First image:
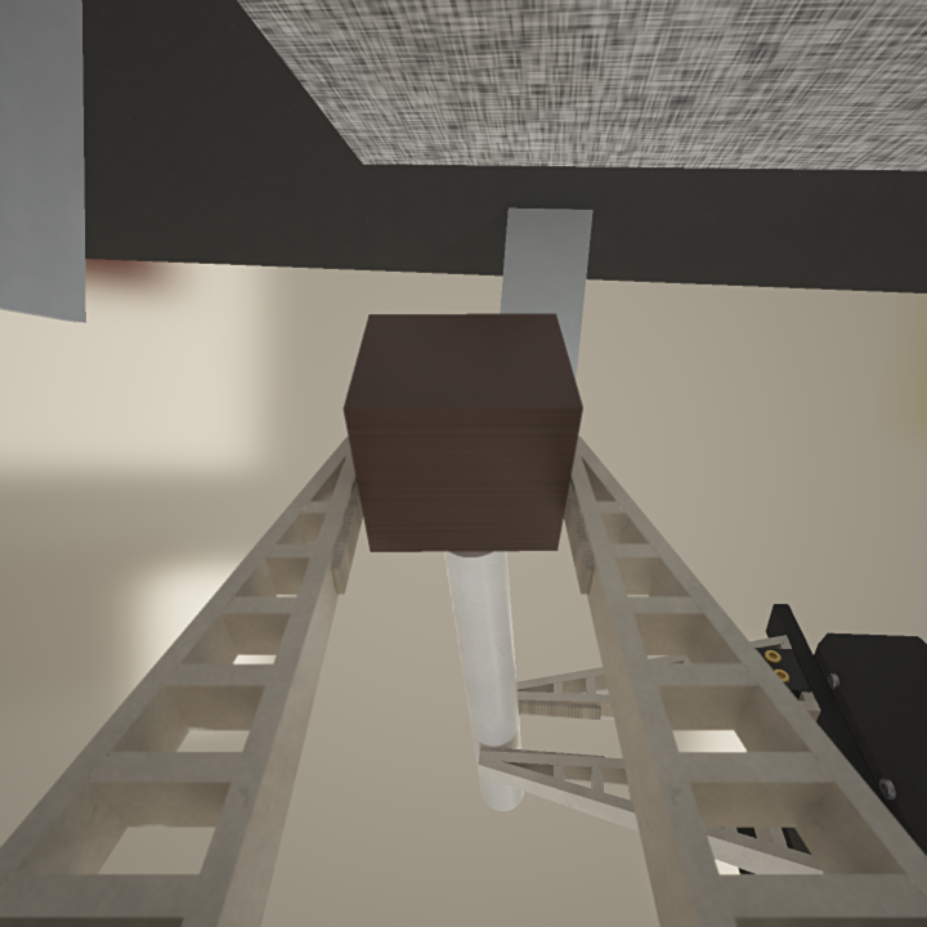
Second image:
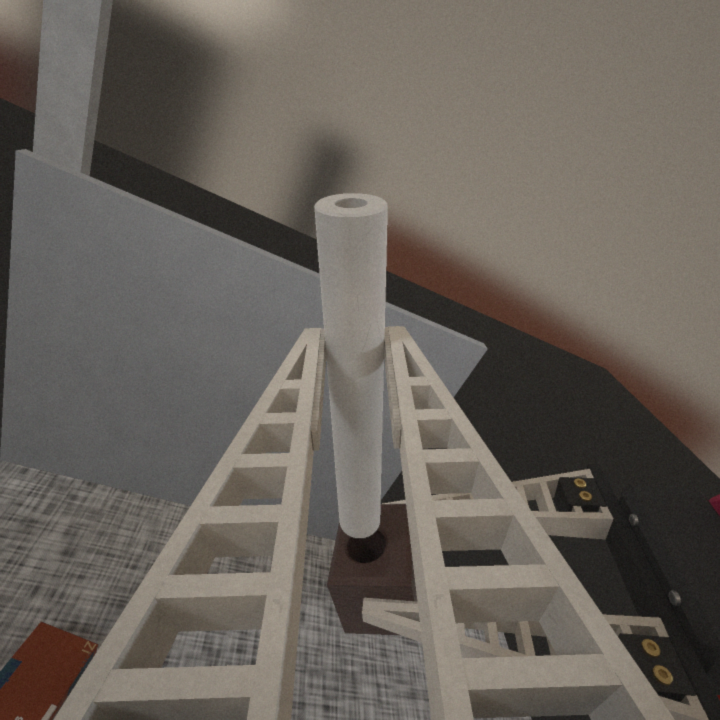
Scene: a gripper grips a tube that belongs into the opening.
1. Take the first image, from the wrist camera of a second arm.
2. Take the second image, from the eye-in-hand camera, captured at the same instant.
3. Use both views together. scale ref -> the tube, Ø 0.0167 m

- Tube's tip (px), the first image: [473, 536]
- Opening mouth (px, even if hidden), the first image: [474, 493]
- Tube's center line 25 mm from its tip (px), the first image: [481, 603]
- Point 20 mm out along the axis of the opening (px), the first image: [473, 546]
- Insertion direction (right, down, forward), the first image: [0.00, -0.74, -0.67]
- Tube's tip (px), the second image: [359, 519]
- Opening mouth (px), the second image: [365, 543]
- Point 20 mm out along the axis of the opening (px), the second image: [357, 511]
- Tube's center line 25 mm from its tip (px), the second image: [358, 481]
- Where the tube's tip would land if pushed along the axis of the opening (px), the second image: [366, 543]
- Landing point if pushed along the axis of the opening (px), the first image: [474, 494]
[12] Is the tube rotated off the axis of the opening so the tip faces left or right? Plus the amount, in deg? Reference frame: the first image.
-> 5.7° left
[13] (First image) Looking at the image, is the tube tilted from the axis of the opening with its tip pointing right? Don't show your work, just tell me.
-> No
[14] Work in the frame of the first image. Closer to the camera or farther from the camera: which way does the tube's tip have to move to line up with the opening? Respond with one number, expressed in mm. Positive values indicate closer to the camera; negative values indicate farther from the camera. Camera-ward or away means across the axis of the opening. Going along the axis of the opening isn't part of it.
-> 0
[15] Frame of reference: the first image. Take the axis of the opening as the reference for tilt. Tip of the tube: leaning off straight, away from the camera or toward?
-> Away
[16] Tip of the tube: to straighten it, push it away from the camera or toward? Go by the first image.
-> Toward
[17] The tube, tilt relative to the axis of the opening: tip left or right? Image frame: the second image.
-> Left
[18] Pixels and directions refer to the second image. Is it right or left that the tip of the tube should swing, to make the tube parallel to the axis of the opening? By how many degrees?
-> 7.5° right
